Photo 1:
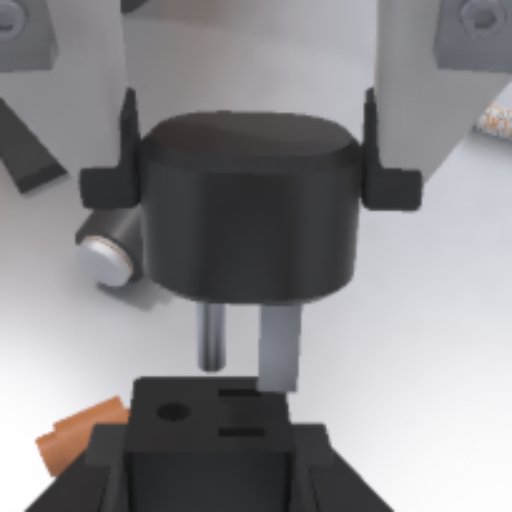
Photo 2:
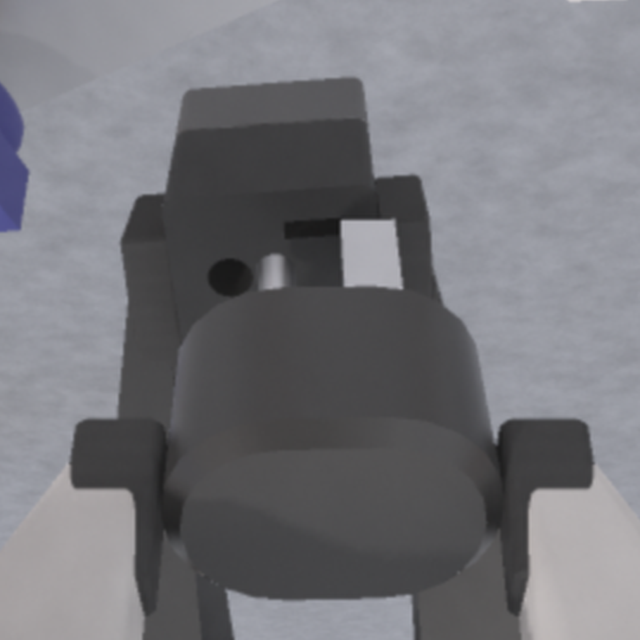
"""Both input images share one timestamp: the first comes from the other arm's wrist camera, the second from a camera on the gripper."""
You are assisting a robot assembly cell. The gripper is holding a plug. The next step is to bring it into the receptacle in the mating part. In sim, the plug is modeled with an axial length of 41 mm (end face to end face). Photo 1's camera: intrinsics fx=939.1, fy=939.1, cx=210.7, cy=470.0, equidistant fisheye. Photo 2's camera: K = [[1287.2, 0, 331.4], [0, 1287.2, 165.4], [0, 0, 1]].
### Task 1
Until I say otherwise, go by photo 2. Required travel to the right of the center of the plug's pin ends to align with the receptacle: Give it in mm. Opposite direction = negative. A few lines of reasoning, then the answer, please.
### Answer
Tip at (324, 267), receptacle at (276, 274)
Gap along the axis ≈ 5.9 mm
Pushed straight in, it lands at (323, 242)
Its miss has a component of 46.7 px to the right
Scale that way ≈ 7.96 px/mm
Offset = 46.7 / 7.96 = 5.9 mm
Answer: -5.9
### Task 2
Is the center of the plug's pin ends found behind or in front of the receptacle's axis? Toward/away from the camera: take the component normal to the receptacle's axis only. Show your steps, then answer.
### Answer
Photo 2: tip at (324, 267), receptacle at (276, 274)
Photo 1: tip at (246, 368), receptacle at (209, 411)
Let g be the gap along the axis, d the offset away from photo 2's camera, and s the offset to the right in photo 2
s ≈ 5.9 mm
In photo 2 it looks -1.0 mm out along the axis: 0.54 g + 0.84 d - 0.03 s = -1.0
In photo 1 it looks 7.2 mm out along the axis: 0.86 g - 0.52 d - 0.04 s = 7.2
Solving: g = 5.8 mm, d = -4.7 mm
Answer: In front
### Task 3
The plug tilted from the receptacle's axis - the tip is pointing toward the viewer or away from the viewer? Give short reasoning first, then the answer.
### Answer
Tip at (324, 267)
30 mm back along its center line: (330, 445)
If it were straight, that would be at (330, 428)
The difference has a component of 17.0 px away from the viewer
At about 7.78 px/mm, that's 17.0 / 7.78 = 2.2 mm
Its back end leans asin(2.2 / 30) = 4° that way, so its tip points toward the viewer
Answer: Toward
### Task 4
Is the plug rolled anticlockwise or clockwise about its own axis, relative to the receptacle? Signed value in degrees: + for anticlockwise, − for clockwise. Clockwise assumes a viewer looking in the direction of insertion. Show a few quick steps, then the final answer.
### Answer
Across its tip, its midline runs from (256, 268) to (391, 266)
Matched to the receptacle, that would run from (256, 272) to (391, 262)
So it's rolled about 4° clockwise
Answer: -4
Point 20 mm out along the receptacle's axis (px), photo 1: (209, 301)
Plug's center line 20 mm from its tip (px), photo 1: (249, 259)
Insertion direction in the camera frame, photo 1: [0.00, 0.82, 0.57]
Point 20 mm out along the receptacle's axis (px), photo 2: (274, 371)
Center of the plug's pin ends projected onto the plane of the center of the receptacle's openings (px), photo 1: (246, 398)
